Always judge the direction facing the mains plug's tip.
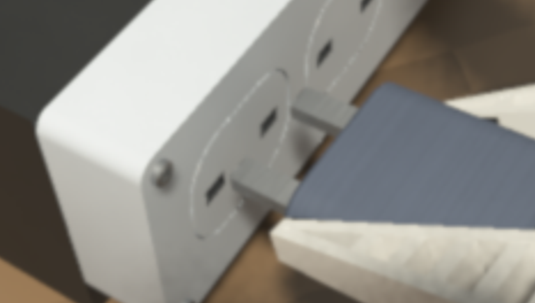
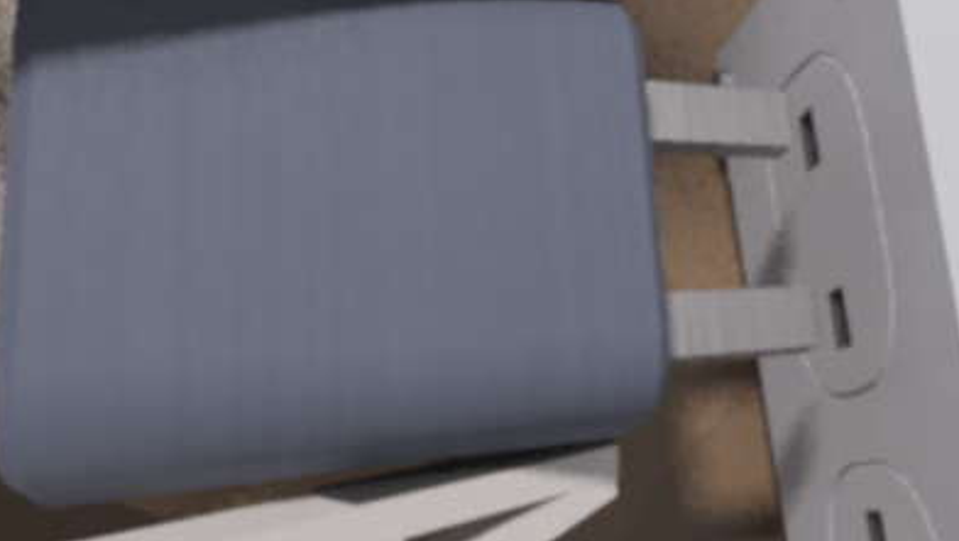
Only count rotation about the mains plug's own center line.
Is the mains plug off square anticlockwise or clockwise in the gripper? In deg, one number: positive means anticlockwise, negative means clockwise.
-18
